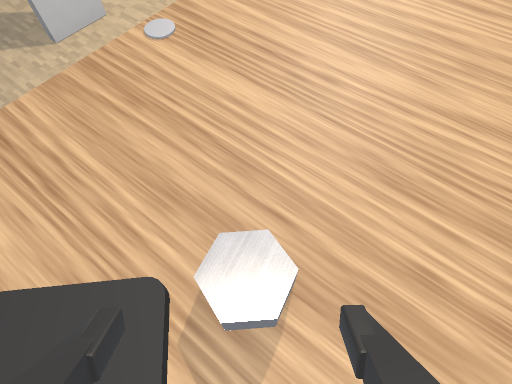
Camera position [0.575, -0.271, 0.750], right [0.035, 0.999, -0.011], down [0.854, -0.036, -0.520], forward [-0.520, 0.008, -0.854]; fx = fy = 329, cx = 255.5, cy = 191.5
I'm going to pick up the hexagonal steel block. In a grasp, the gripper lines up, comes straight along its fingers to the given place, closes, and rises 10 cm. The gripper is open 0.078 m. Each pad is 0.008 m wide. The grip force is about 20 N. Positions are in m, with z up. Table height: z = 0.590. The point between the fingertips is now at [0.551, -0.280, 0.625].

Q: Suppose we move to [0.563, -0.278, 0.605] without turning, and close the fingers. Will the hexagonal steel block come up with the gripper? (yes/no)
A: no
